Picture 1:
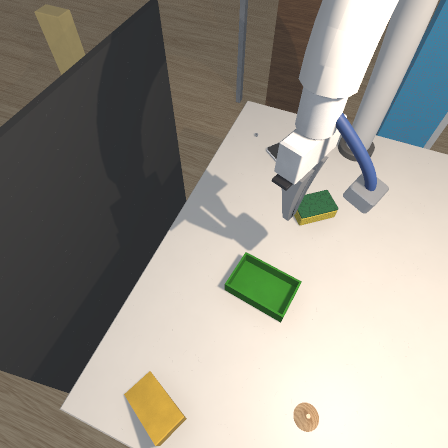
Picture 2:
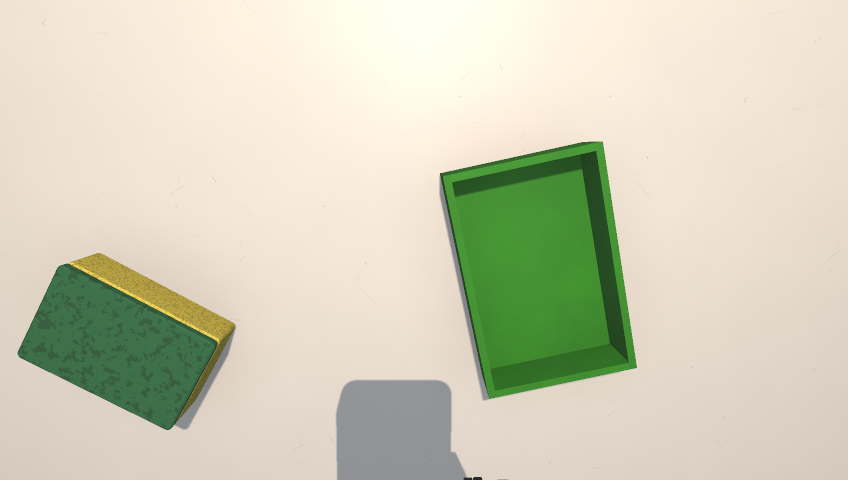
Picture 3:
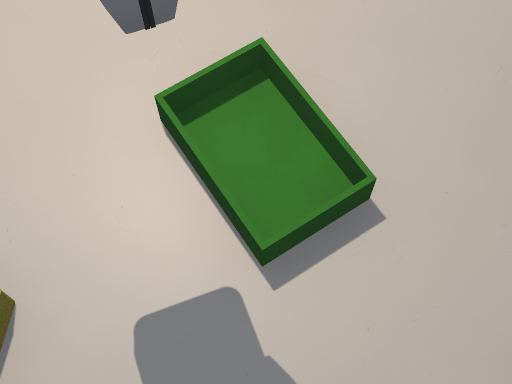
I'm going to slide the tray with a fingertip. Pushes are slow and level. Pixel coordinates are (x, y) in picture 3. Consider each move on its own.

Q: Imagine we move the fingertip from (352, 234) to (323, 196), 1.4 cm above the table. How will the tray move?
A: It slides along with almost no turn.

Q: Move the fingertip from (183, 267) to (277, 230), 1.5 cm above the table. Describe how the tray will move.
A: It slides, and turns counterclockwise by about 20° (seen from above).

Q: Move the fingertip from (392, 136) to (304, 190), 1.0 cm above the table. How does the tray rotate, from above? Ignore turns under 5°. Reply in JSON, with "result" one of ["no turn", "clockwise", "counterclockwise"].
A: {"result": "clockwise"}

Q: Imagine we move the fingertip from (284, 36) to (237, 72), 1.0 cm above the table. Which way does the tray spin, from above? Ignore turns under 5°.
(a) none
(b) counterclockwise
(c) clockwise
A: b

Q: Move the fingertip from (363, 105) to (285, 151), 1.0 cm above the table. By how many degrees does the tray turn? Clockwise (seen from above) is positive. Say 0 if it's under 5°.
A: 14

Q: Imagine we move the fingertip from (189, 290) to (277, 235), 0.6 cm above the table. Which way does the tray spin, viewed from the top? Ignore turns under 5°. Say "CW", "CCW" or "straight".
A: CCW
